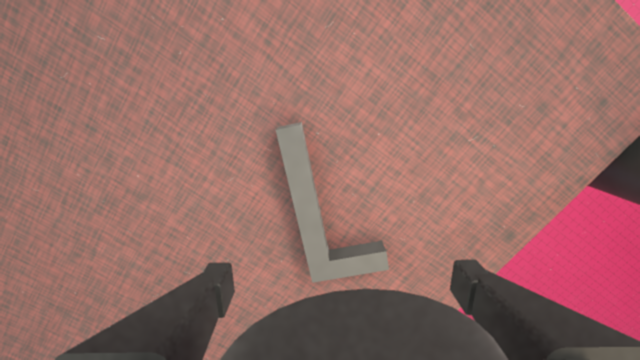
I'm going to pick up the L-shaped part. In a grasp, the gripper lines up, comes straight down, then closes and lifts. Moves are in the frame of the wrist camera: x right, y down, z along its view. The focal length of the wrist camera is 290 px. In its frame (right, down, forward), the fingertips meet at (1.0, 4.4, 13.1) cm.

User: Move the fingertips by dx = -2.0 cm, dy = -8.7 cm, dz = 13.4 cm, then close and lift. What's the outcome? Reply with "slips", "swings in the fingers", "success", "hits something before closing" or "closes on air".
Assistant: success

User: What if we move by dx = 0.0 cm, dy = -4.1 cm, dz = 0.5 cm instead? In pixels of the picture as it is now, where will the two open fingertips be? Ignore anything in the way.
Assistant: (236, 186) and (446, 184)

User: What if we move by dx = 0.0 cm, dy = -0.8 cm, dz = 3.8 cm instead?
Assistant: (253, 242) and (421, 240)

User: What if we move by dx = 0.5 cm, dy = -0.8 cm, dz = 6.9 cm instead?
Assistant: (271, 232) and (413, 231)
